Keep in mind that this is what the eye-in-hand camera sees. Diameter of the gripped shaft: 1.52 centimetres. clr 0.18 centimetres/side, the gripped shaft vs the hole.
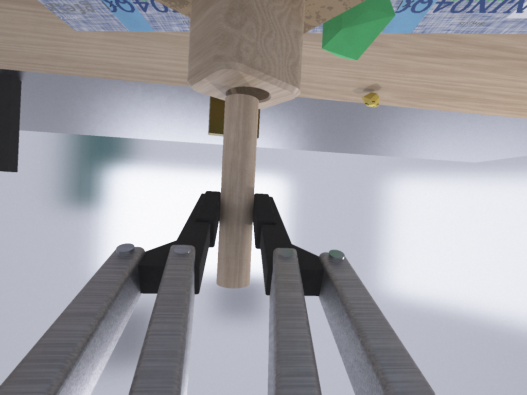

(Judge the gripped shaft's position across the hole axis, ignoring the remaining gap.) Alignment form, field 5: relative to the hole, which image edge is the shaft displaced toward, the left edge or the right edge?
Left edge

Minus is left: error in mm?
-2.8 mm

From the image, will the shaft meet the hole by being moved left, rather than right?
No
